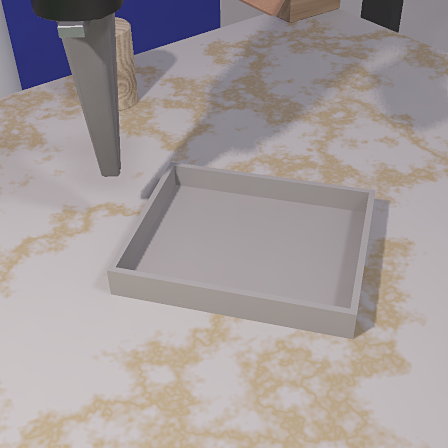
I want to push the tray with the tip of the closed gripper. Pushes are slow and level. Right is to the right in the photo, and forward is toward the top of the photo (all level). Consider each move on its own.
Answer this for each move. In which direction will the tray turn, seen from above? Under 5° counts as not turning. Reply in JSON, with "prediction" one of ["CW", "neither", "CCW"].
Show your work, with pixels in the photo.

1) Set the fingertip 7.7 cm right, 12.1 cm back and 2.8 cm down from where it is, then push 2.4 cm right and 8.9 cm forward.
Center of mass: (250, 244)
Path: (231, 343) to (267, 236)
Looking along the push, its line passes 1.1 cm right of the center of mass.
Pushing on the right turns it counterclockwise.
Answer: {"prediction": "CCW"}

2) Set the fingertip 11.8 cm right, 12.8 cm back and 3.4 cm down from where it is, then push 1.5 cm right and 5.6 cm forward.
Center of mass: (250, 244)
Path: (307, 359) to (323, 285)
Looking along the push, its line passes 5.2 cm right of the center of mass.
Pushing on the right turns it counterclockwise.
Answer: {"prediction": "CCW"}

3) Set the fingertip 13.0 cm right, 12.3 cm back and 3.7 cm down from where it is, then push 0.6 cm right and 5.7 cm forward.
Center of mass: (250, 244)
Path: (329, 356) to (327, 283)
Looking along the push, its line passes 4.9 cm right of the center of mass.
Pushing on the right turns it counterclockwise.
Answer: {"prediction": "CCW"}

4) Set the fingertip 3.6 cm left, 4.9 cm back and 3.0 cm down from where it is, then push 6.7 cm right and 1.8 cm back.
Center of mass: (250, 244)
Path: (50, 258) to (155, 277)
Looking along the push, its line passes 4.9 cm right of the center of mass.
Pushing on the right turns it counterclockwise.
Answer: {"prediction": "CCW"}

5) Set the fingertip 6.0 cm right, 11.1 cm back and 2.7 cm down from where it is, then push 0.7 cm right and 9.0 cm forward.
Center of mass: (250, 244)
Path: (200, 328) to (215, 224)
Looking along the push, its line passes 2.3 cm left of the center of mass.
Pushing on the left turns it clockwise.
Answer: {"prediction": "CW"}

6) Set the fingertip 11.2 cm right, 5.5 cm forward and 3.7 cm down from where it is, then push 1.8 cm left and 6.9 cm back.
Center of mass: (250, 244)
Path: (276, 170) to (254, 228)
Looking along the push, its line passes 0.1 cm right of the center of mass.
That leaves almost no lever to turn it.
Answer: {"prediction": "neither"}
